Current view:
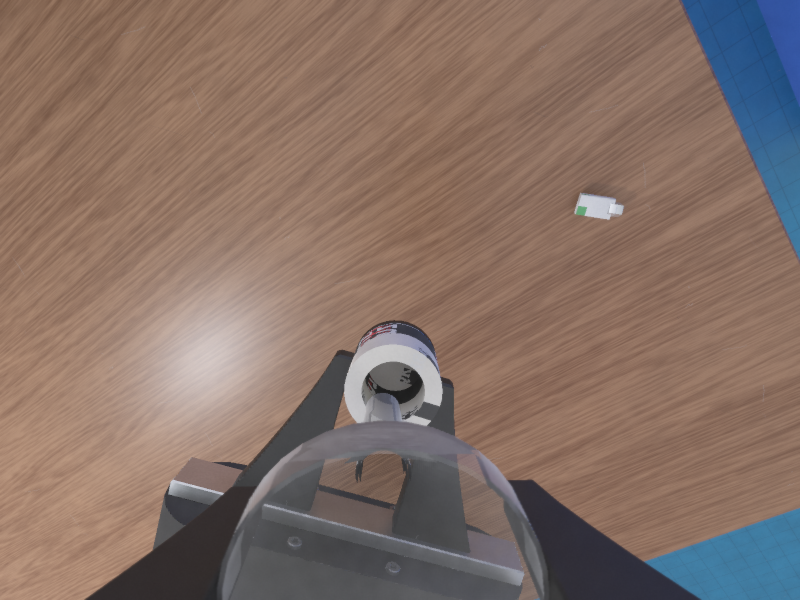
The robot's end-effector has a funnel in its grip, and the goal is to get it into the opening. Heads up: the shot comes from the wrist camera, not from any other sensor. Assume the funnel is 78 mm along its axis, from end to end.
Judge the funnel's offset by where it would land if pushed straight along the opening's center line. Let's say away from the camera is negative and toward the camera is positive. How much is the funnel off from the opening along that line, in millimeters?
-3.8 mm

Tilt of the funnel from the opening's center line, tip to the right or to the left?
left

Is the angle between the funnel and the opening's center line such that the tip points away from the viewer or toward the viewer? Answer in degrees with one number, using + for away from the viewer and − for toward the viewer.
1

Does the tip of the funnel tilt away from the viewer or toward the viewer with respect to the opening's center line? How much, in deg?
away, 1 deg

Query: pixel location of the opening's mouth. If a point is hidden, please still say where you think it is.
(393, 392)

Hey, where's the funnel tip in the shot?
(382, 409)

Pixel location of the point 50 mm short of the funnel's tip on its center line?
(383, 500)

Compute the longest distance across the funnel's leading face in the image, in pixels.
34 px

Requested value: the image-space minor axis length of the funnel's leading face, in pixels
32 px

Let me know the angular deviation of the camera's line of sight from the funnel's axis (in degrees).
21 deg

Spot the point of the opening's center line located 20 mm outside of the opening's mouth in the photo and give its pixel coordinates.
(391, 418)

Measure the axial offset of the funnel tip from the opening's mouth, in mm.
4.8 mm

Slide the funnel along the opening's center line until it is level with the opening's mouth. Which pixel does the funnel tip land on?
(383, 403)

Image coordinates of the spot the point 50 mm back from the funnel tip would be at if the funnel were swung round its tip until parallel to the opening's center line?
(371, 504)
